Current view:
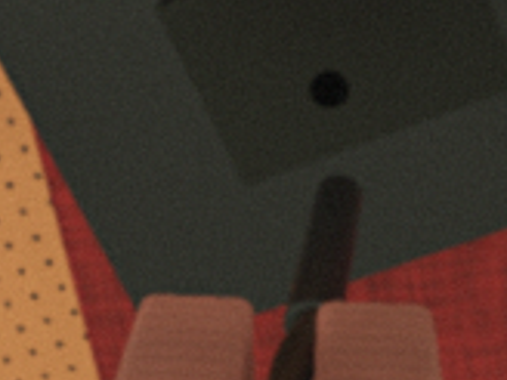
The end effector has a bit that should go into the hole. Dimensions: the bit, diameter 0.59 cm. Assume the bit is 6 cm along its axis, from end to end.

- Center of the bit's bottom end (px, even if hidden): [340, 193]
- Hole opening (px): [329, 89]
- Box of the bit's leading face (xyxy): [321, 176, 358, 209]
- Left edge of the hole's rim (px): [309, 89]
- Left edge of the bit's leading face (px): [321, 191]
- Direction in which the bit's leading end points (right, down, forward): [0.15, -0.28, 0.95]
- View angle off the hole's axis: 24 deg
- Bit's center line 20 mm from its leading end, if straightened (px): [338, 288]
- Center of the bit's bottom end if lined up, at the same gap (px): [325, 184]

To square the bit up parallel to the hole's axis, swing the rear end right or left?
Right

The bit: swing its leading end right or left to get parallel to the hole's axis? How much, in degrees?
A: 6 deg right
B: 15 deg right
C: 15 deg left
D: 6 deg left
D

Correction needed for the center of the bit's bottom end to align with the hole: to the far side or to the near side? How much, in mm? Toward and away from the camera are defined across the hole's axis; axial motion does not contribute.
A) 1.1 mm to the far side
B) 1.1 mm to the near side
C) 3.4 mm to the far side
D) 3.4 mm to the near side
B
